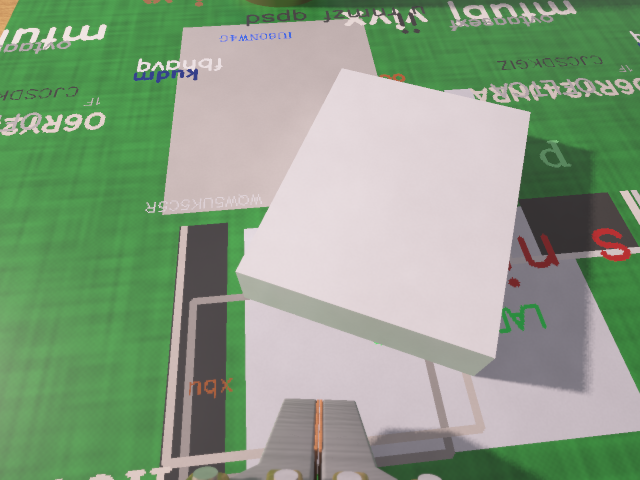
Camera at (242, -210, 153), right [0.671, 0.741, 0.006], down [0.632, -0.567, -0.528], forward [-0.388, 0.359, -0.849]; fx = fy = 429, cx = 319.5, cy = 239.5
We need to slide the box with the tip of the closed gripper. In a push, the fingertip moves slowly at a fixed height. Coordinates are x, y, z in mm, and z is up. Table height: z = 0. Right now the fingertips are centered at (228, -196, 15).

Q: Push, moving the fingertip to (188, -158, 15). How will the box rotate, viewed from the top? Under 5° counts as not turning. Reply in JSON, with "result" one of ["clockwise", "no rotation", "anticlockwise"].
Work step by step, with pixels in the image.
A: The push goes from (318, 428) to (325, 265).
In the image, it goes mostly up.
The center of mass is at (397, 198). Projected to the push's height, it's at (399, 192).
The push's line passes left of the center of mass.
Pushing up, left of the center of mass, turns it clockwise.
Answer: {"result": "clockwise"}
